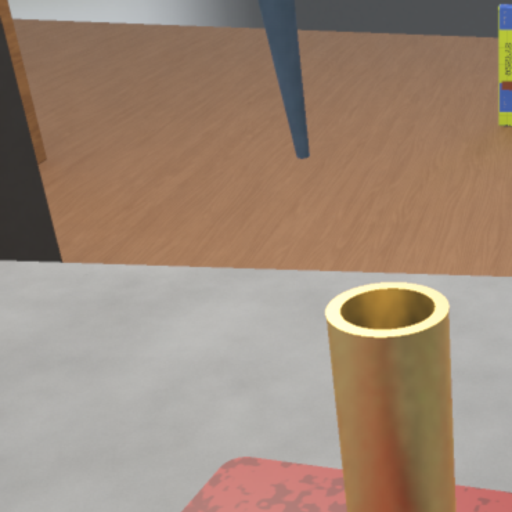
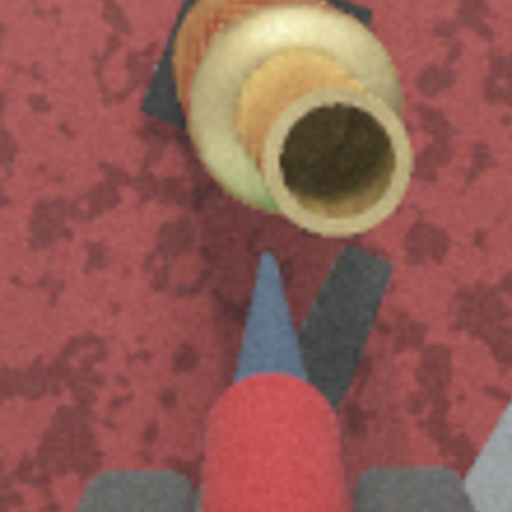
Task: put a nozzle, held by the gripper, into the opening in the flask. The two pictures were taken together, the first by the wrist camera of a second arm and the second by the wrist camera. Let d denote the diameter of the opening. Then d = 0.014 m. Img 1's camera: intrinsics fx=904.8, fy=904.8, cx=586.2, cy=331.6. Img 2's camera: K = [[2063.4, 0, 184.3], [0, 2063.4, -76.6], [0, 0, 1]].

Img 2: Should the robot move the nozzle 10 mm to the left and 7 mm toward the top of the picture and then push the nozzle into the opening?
No. That move goes the wrong way. Tilt the nozzle's back end 4° to the right and 6° toward the top of the picture, pivoting on its tip. Shift the nozzle 10 mm to the right and 7 mm toward the top of the picture. Then guide it straight in.
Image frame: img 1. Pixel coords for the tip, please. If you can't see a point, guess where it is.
(303, 156)
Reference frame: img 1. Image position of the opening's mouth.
(388, 308)
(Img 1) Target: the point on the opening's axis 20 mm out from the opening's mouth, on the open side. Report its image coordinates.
(379, 179)
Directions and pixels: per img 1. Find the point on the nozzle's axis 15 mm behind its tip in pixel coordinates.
(282, 35)
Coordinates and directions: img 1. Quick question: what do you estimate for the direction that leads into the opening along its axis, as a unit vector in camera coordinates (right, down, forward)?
[-0.04, 0.88, 0.47]
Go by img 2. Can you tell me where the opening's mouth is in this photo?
(337, 161)
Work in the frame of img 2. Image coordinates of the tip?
(268, 260)
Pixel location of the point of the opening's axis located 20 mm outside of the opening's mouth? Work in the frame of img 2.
(356, 184)
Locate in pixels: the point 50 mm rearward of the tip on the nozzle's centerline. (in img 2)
(272, 425)
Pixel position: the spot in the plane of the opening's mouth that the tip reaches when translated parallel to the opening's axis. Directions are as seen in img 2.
(252, 221)
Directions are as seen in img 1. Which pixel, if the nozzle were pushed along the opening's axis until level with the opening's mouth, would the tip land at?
(323, 340)
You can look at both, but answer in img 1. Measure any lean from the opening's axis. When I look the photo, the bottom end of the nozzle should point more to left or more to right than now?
left
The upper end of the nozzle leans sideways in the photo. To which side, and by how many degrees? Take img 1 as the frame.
Left, 3°
